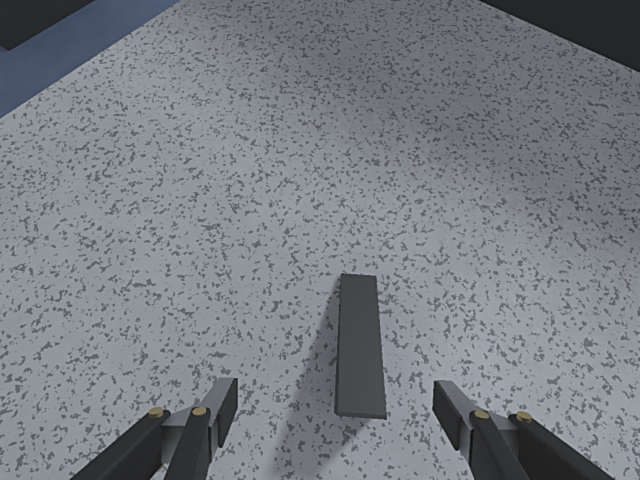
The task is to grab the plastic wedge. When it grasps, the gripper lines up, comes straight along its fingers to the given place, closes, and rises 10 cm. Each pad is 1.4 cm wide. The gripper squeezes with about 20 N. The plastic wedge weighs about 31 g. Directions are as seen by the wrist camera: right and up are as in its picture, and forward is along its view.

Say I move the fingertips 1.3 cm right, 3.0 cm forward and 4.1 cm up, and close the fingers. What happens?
The fingers miss it, and close on air.

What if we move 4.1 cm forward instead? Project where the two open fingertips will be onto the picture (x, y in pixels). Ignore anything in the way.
[255, 360] and [408, 362]

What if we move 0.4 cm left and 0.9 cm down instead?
[229, 413] and [424, 415]
